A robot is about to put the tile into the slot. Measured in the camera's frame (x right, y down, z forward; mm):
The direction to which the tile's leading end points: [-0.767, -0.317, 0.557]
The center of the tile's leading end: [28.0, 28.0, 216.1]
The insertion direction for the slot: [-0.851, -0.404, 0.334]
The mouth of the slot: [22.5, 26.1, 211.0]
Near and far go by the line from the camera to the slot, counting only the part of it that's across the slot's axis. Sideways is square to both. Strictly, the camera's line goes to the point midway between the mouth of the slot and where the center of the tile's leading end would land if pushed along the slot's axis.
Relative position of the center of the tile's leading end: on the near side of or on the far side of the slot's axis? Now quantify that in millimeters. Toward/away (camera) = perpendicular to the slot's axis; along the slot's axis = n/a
far side, 6.7 mm
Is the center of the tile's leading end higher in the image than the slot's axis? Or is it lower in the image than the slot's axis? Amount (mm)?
higher, 1.0 mm
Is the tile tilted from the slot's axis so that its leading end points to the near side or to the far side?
far side
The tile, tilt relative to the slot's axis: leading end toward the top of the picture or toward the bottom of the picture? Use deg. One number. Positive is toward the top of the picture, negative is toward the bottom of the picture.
-2
